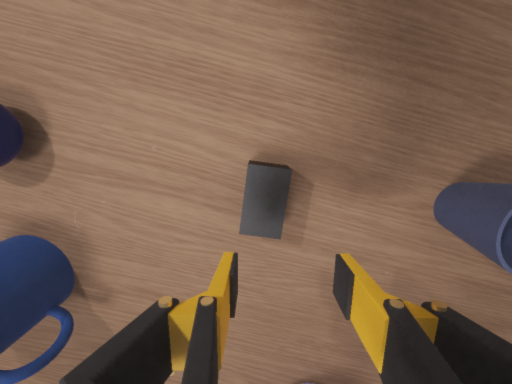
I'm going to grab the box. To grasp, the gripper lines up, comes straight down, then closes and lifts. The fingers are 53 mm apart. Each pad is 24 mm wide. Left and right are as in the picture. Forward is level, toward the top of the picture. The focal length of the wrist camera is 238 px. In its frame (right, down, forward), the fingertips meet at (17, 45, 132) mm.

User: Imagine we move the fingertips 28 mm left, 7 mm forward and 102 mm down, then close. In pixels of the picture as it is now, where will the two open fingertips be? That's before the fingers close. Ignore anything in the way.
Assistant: (218, 209) and (273, 209)

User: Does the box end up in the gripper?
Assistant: No.
